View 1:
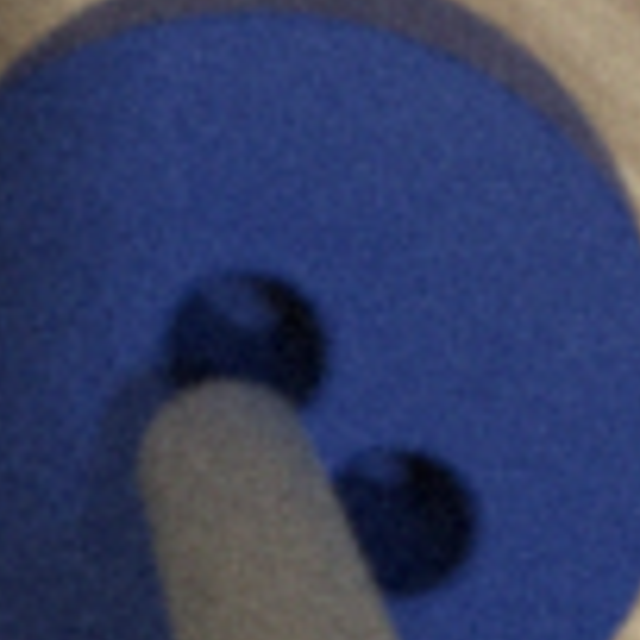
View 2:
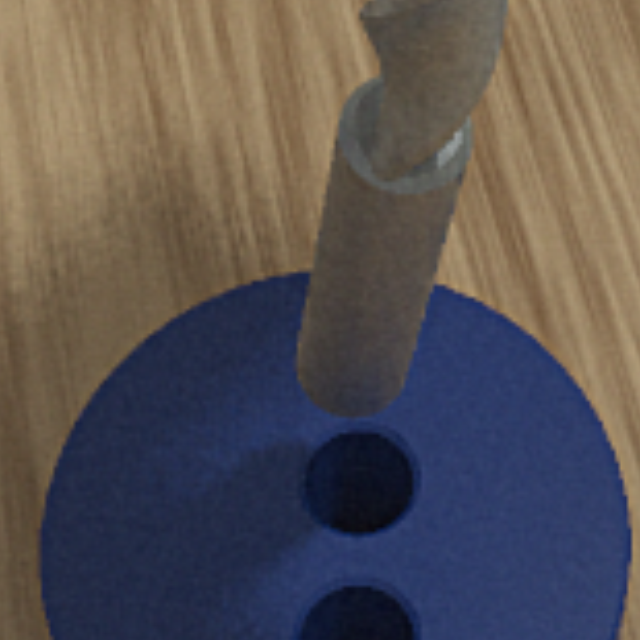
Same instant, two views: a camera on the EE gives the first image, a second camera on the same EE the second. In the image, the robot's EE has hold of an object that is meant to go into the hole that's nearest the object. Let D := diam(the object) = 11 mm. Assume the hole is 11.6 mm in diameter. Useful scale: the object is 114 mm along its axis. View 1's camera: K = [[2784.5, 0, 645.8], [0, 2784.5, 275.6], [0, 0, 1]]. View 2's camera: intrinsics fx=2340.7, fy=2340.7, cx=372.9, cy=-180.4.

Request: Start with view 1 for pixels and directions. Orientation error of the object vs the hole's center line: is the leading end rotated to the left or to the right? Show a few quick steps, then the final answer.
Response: Leading end at (224, 460)
20 mm back along its center line: (259, 566)
If it were straight, that would be at (200, 568)
The difference has a component of 56.8 px to the right
At about 17.67 px/mm, that's 56.8 / 17.67 = 3.2 mm
Its rear end leans asin(3.2 / 20) = 9° that way, so its leading end points to the left
Answer: left
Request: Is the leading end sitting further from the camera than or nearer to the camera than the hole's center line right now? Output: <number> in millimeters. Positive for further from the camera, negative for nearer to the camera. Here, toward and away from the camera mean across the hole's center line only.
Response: 0.0
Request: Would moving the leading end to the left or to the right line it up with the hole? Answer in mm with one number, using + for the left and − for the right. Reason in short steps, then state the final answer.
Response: Leading end at (224, 460), hole at (245, 356)
Gap along the axis ≈ 24.5 mm
Pushed straight in, it lands at (246, 356)
Its miss has a component of 1.0 px to the right
Scale that way ≈ 13.94 px/mm
Offset = 1.0 / 13.94 = 0.1 mm
Answer: +0.1
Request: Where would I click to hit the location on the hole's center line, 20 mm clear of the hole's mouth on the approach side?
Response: (227, 438)
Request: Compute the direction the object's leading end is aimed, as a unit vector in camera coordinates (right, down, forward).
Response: [-0.24, -0.24, 0.94]
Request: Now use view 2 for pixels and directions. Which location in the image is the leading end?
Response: (350, 368)
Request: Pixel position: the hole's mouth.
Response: (358, 478)
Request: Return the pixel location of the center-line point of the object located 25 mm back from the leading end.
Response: (375, 262)
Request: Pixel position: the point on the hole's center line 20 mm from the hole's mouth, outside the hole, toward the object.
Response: (352, 389)
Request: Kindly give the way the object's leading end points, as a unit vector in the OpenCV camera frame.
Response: [-0.10, 0.57, 0.82]
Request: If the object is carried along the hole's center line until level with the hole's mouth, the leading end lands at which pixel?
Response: (358, 479)
